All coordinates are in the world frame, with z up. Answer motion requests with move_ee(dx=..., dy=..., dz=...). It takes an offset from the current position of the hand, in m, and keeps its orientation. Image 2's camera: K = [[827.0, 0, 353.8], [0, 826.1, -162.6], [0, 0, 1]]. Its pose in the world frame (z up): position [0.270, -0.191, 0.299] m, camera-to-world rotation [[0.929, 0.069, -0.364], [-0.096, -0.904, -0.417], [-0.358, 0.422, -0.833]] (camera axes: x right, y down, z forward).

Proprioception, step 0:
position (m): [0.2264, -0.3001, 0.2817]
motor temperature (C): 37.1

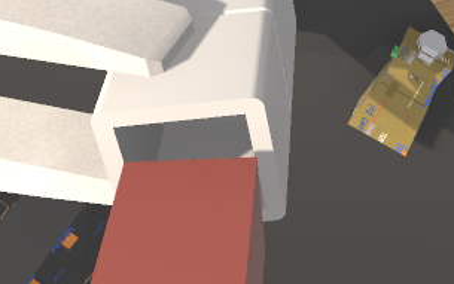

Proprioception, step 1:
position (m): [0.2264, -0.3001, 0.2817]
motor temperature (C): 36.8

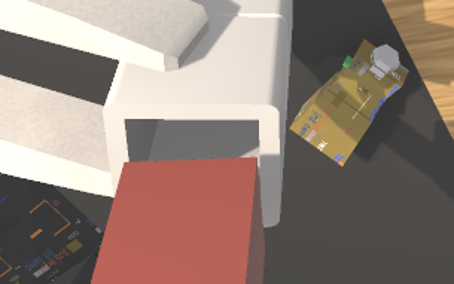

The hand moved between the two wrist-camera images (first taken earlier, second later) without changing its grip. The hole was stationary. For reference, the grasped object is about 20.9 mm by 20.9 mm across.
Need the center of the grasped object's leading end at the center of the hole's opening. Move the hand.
move_ee(dx=-0.0018, dy=0.0039, dz=-0.0036)
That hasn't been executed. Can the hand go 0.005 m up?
move_ee(dx=0.0000, dy=0.0000, dz=0.0050)
